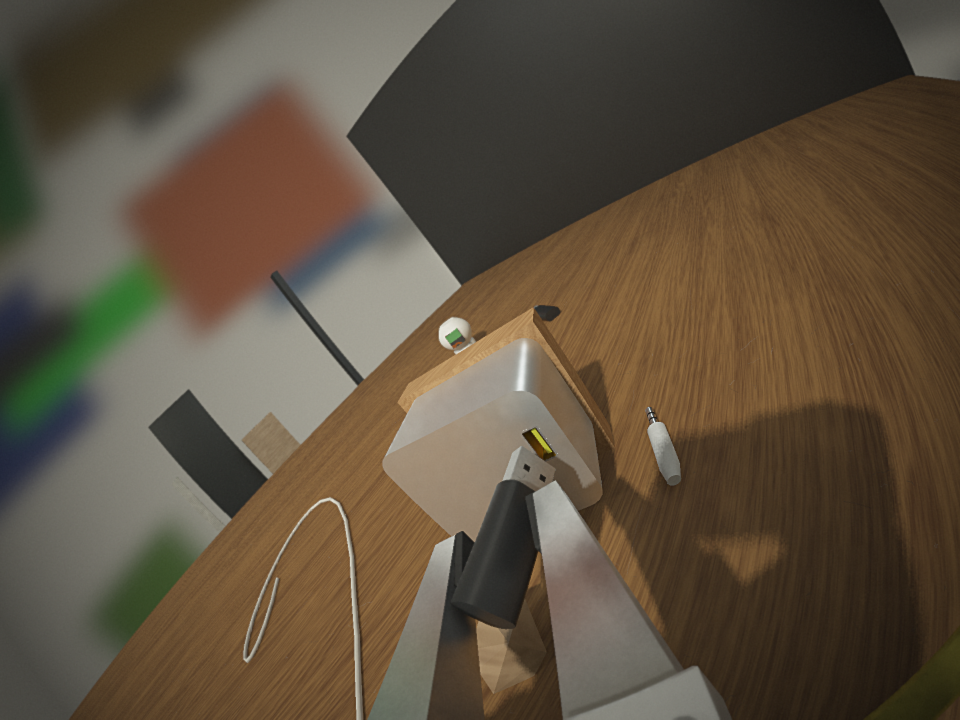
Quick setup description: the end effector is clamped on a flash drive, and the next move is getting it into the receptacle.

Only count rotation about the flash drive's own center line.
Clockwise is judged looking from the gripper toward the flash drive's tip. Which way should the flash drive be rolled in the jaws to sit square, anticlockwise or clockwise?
Clockwise

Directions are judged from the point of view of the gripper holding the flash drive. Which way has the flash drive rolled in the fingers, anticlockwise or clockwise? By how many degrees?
Anticlockwise, 20.5°

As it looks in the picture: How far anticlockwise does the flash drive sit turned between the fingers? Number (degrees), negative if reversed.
20.5

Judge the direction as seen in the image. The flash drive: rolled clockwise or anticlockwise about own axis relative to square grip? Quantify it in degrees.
Anticlockwise, 20.5°
